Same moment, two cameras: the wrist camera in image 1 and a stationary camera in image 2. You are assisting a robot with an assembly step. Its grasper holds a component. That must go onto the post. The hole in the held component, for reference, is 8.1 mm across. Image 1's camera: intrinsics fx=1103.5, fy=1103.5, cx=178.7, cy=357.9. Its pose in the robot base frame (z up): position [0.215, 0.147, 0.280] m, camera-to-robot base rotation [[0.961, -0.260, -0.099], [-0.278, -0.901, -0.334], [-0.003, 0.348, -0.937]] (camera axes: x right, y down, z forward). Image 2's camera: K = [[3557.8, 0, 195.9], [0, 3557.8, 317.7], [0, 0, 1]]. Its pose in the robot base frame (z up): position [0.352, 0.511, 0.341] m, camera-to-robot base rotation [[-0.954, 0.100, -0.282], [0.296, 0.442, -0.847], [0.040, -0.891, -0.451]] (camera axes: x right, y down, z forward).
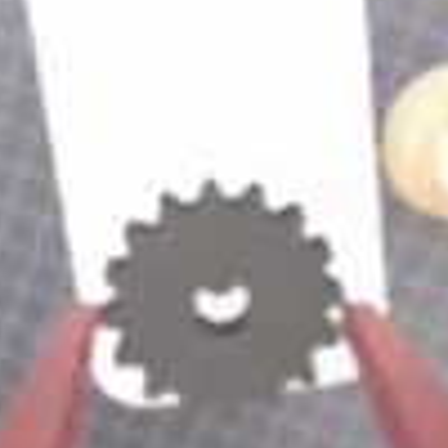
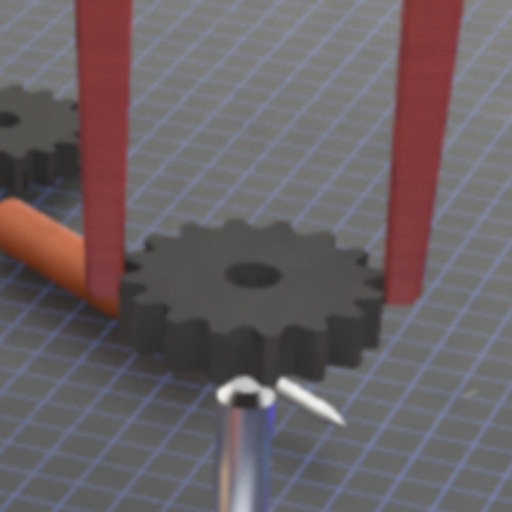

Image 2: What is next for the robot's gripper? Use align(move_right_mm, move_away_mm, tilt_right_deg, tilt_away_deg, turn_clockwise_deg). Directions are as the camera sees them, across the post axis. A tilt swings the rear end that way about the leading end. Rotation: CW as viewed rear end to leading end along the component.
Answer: align(0.0, 0.0, 0, 0, 0)
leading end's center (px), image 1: (220, 294)
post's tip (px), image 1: (218, 277)
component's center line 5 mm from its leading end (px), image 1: (221, 304)
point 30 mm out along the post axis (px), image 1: (225, 339)
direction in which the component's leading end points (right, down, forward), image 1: [0.00, -0.35, 0.94]
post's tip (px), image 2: (247, 384)
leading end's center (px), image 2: (249, 325)
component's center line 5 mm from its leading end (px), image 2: (251, 293)
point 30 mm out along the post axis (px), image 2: (257, 189)
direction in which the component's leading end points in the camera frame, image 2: [-0.04, 0.89, 0.45]
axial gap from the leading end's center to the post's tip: 9.2 mm
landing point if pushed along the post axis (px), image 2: (246, 384)
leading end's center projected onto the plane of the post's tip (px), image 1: (218, 277)
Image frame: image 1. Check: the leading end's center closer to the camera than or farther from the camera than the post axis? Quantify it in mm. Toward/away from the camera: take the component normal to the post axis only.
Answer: 0.0 mm
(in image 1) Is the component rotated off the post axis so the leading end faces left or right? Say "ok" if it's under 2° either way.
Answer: ok
